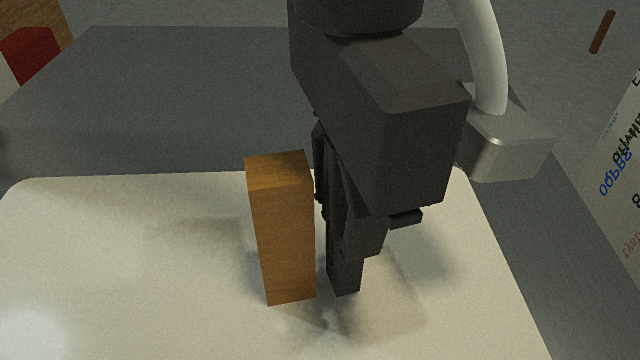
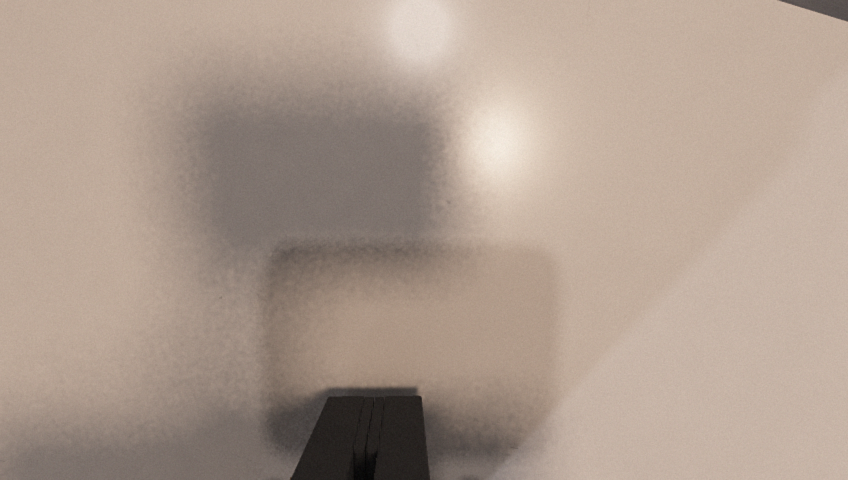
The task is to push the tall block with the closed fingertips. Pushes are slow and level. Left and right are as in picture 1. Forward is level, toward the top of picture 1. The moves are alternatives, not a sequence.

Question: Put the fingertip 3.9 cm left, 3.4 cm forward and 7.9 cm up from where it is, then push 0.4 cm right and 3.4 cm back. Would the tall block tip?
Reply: Yes.

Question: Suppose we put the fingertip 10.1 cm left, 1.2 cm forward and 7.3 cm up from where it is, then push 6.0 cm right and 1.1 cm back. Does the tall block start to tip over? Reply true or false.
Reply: true
